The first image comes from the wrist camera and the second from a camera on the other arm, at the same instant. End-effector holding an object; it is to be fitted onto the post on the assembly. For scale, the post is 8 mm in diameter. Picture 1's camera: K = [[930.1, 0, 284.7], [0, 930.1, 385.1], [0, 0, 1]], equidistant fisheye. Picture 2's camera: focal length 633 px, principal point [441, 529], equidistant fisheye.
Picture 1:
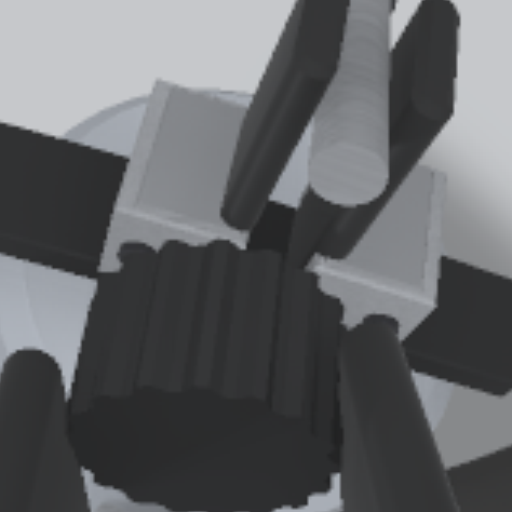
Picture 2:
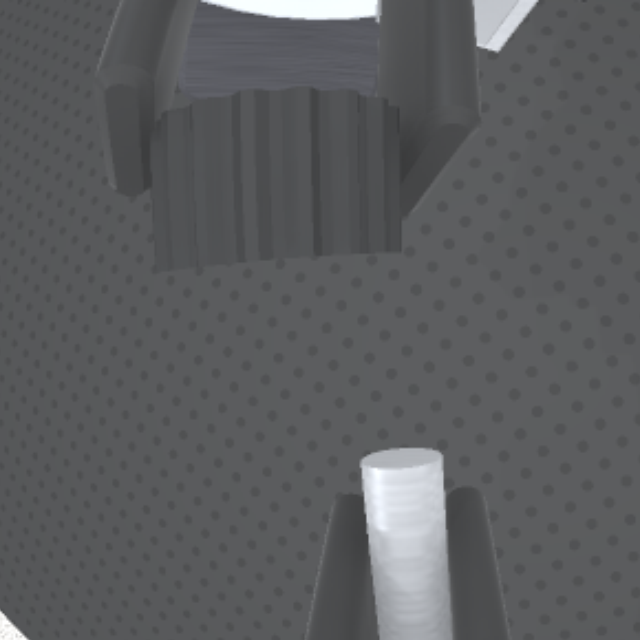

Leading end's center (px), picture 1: [218, 322]
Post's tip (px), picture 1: [347, 175]
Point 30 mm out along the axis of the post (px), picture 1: [329, 426]
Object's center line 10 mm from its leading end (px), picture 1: [204, 425]
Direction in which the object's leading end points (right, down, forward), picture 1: [0.07, -0.85, 0.53]
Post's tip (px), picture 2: [401, 457]
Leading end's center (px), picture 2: [278, 258]
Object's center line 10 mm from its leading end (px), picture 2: [275, 151]
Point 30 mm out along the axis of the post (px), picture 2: [380, 151]
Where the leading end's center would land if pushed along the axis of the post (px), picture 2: [300, 473]
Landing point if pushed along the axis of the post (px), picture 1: [246, 170]
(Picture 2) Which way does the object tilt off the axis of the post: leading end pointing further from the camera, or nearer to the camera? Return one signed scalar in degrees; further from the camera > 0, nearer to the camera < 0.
5
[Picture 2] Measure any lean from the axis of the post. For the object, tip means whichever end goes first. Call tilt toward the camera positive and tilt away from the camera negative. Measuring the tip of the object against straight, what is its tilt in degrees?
-5°
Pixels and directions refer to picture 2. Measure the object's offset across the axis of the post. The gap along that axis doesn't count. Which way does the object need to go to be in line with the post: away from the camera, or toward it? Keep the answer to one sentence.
It needs to go away from the camera.
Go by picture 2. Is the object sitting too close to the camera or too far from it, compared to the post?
Too close
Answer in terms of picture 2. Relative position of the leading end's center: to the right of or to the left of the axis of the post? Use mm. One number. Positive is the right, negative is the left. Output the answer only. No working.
-9.9
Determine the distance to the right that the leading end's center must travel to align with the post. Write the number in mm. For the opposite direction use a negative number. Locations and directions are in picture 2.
9.9
